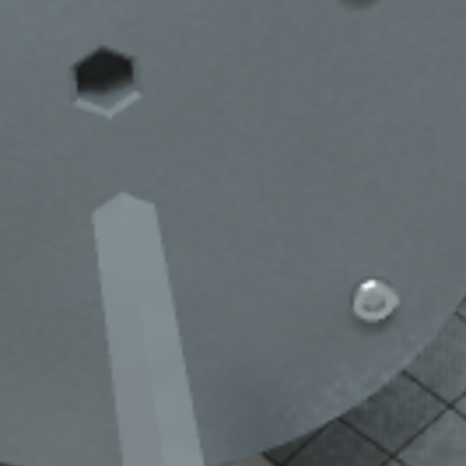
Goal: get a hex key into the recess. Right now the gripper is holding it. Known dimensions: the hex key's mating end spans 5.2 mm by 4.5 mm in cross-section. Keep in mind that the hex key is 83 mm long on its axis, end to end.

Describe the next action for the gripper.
It's lined up and straight, so push it straight in.
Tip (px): (124, 221)
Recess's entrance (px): (105, 82)
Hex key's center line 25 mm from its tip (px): (156, 426)
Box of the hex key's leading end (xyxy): [92, 192, 156, 250]
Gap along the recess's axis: 24.3 mm
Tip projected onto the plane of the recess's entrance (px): (103, 82)
